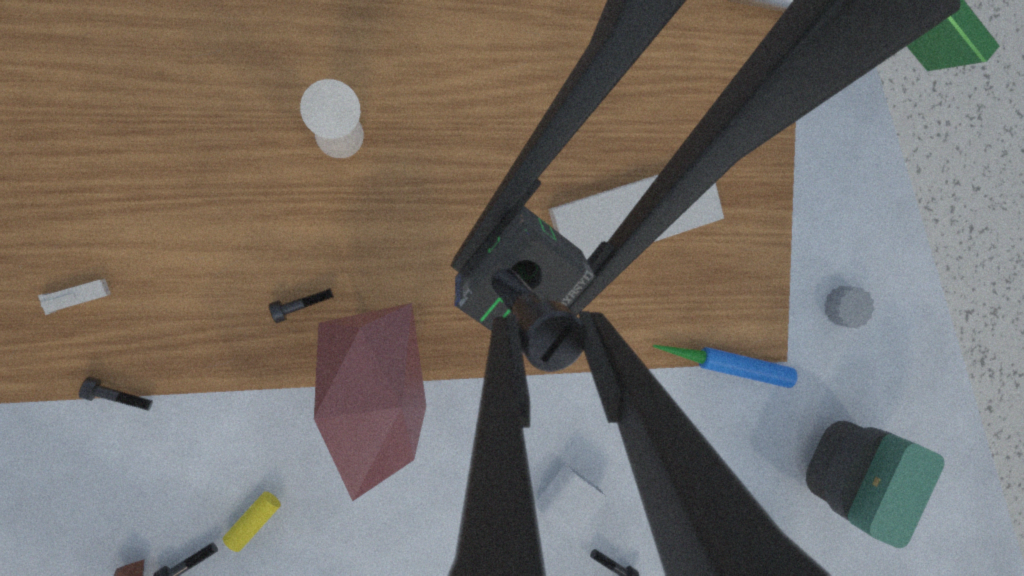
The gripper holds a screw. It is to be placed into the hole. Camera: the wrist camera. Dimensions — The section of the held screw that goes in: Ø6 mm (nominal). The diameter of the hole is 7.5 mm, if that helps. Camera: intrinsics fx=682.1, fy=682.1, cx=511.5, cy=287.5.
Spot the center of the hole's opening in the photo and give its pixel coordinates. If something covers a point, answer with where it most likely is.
(525, 276)
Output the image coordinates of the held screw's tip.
(503, 280)
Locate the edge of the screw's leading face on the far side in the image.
(506, 292)
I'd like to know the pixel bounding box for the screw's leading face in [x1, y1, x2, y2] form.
[490, 267, 516, 293]
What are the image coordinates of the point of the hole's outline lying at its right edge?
(542, 272)
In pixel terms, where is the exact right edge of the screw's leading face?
(516, 276)
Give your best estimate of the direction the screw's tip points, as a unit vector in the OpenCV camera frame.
[-0.29, -0.34, 0.89]
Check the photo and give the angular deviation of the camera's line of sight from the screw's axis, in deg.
26 degrees
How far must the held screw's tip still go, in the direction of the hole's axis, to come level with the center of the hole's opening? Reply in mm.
4.6 mm
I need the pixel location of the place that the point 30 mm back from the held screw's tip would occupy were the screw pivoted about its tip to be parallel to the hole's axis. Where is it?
(513, 341)
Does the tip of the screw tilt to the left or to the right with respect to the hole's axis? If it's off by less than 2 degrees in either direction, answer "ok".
Left
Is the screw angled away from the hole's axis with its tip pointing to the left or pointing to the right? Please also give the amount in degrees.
Left, 13 degrees
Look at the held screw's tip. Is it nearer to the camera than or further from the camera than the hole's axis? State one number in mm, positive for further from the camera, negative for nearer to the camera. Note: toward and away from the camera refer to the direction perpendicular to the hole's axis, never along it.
-1.8
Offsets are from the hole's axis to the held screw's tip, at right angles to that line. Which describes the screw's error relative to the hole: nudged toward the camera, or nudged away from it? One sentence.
It's nudged toward the camera.
